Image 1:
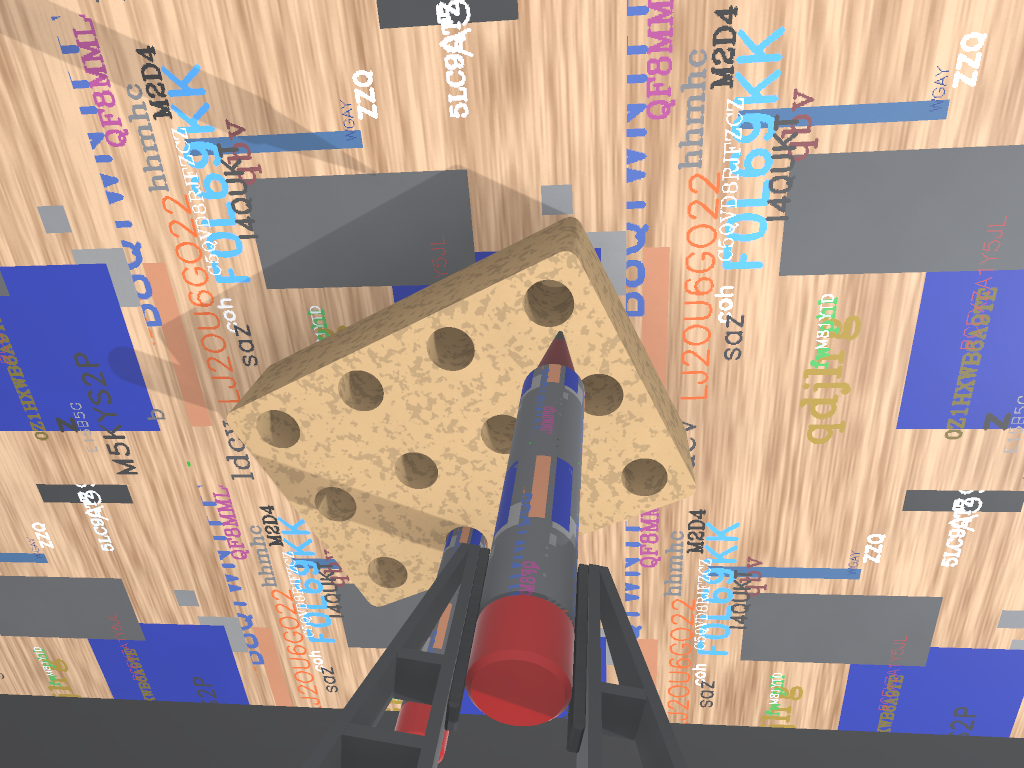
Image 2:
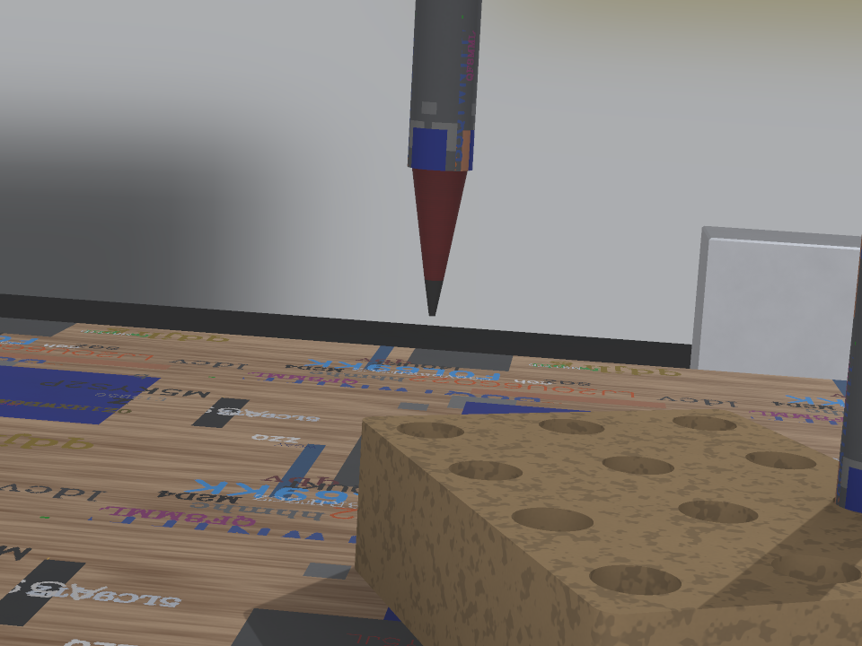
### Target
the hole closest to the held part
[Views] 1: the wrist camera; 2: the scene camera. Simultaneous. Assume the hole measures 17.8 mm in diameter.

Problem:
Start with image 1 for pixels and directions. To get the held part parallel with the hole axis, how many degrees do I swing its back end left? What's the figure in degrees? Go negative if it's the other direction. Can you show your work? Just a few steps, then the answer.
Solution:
Leading end at (560, 333)
50 mm back along its center line: (550, 413)
If it were straight, that would be at (551, 413)
The difference has a component of 0.2 px left
At about 3.91 px/mm, that's 0.2 / 3.91 = 0.1 mm
Its back end leans asin(0.1 / 50) = 0° that way
So: 0

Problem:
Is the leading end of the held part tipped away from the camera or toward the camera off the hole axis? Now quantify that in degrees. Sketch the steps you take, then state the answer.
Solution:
If it were straight, the held part would be seen about 24° from end-on
It's seen about 24° from end-on
Its back end leans 24 - 24 = 0°
So: 0°

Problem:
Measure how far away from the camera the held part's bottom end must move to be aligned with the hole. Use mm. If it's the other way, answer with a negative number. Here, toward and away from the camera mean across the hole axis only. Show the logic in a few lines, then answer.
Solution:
Image 1: leading end at (560, 333), hole at (548, 303)
Image 2: leading end at (432, 315), hole at (430, 430)
Let g be the gap along the axis, d the offset away from image 1's camera, and s the offset to the right in image 1
s ≈ 5.2 mm
In image 1 it looks 8.5 mm out along the axis: 0.38 g + 0.92 d - 0.02 s = 8.5
In image 2 it looks 29.8 mm out along the axis: 0.97 g - 0.06 d + 0.22 s = 29.8
Solving: g = 29.4 mm, d = -2.8 mm
So: 2.8

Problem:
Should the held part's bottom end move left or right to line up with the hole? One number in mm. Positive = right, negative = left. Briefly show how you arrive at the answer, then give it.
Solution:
Leading end at (560, 333), hole at (548, 303)
Gap along the axis ≈ 29.2 mm
Pushed straight in, it lands at (564, 298)
Its miss has a component of 14.9 px right
Scale that way ≈ 2.88 px/mm
Offset = 14.9 / 2.88 = 5.2 mm
So: -5.2

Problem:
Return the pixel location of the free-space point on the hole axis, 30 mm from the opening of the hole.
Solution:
(542, 339)

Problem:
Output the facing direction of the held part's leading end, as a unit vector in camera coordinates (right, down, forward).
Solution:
[0.10, -0.47, 0.88]

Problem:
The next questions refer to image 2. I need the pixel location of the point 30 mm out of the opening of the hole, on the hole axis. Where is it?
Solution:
(436, 316)

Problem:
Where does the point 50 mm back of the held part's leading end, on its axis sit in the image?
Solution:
(442, 123)

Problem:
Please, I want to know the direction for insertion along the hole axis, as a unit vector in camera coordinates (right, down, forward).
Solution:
[-0.06, 0.98, 0.16]

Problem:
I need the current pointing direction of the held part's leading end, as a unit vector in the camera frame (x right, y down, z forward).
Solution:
[-0.05, 0.99, 0.16]

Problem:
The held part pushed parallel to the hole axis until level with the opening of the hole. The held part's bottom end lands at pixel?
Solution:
(425, 424)
